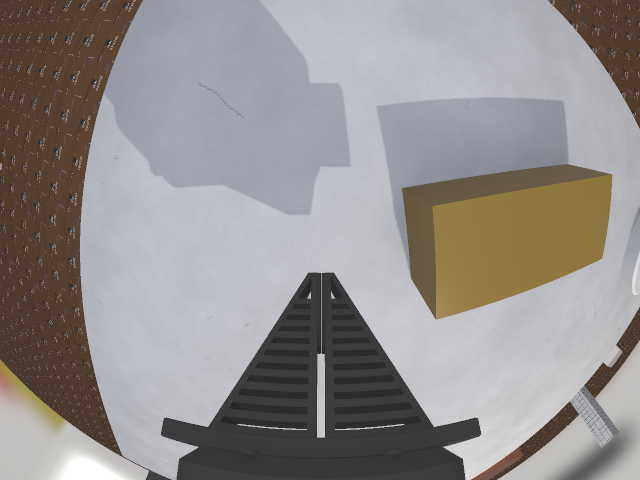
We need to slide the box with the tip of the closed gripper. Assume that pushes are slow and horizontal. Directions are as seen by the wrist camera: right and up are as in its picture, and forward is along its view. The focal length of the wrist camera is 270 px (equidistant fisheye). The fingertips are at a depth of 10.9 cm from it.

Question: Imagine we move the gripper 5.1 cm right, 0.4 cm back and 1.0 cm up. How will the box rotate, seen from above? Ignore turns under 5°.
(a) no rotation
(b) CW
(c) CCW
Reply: a

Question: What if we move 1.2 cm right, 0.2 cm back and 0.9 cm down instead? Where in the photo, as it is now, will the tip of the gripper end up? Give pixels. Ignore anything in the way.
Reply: (350, 301)

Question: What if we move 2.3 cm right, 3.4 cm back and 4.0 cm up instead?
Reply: (398, 157)
